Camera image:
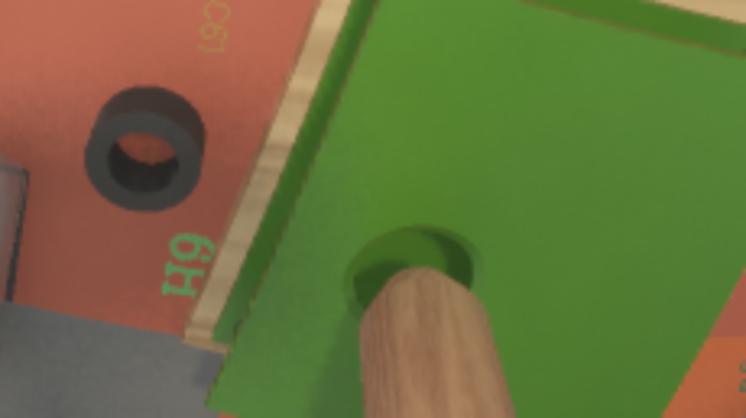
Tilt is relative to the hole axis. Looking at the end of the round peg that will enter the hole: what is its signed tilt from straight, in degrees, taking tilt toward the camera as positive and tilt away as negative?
-4.0°
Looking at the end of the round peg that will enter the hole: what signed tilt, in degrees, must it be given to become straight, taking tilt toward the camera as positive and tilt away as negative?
4.0°
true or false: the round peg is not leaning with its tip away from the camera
false
